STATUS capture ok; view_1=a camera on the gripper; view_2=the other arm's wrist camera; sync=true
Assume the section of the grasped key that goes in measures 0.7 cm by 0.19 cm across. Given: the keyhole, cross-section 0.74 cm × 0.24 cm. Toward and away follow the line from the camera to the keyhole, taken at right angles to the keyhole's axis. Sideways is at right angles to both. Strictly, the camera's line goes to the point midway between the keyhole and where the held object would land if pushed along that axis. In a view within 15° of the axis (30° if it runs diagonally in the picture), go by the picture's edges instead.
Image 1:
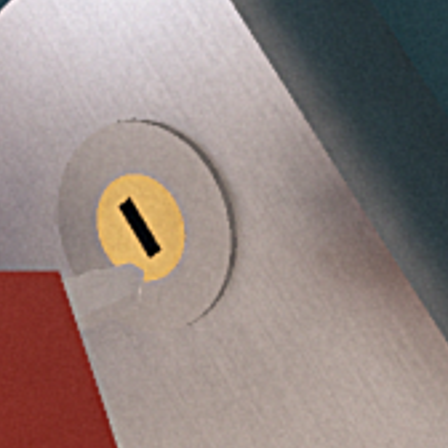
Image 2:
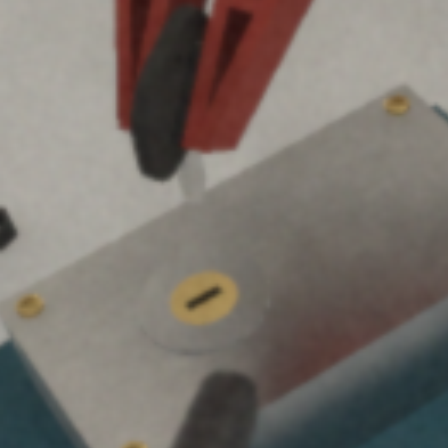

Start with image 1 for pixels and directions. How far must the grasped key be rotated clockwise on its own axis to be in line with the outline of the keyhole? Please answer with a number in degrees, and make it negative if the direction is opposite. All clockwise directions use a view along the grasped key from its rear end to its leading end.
37

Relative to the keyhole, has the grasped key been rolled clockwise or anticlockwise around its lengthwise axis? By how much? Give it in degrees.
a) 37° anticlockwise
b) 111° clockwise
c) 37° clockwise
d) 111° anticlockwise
a

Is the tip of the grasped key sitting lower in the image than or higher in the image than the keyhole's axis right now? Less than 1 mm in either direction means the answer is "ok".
lower

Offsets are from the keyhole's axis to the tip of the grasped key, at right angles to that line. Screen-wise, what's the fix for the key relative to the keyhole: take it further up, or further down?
Take it further up on the screen.

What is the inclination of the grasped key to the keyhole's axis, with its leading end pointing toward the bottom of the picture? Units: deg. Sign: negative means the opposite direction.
-3

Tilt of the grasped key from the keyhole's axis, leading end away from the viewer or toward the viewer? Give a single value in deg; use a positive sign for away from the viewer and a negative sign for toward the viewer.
-12

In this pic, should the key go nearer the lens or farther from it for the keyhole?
Farther

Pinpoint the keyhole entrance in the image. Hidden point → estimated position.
(140, 227)

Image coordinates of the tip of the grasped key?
(136, 273)

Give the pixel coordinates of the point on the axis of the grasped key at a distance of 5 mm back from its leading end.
(102, 289)

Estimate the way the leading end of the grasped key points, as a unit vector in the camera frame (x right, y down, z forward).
[0.78, -0.32, 0.54]

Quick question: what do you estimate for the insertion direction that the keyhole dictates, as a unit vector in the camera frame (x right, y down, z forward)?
[0.68, -0.22, 0.70]

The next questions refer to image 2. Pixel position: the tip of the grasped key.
(196, 200)

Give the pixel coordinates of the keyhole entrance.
(203, 298)

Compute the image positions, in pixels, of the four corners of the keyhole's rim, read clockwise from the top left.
(183, 303), (217, 284), (223, 292), (189, 311)

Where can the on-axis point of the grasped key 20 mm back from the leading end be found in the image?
(183, 136)

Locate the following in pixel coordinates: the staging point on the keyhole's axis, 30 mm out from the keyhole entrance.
(166, 189)

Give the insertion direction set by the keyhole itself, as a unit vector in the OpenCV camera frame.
[0.08, 0.64, 0.77]

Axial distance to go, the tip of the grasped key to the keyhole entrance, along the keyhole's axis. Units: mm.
15 mm

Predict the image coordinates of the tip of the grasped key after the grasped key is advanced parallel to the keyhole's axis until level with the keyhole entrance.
(213, 254)

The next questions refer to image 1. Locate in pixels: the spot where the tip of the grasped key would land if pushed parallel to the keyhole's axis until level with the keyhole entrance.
(218, 243)

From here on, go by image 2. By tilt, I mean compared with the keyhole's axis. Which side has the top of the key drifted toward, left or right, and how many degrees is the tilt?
Right, 4°

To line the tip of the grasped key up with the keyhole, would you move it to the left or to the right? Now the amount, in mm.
left, 4 mm
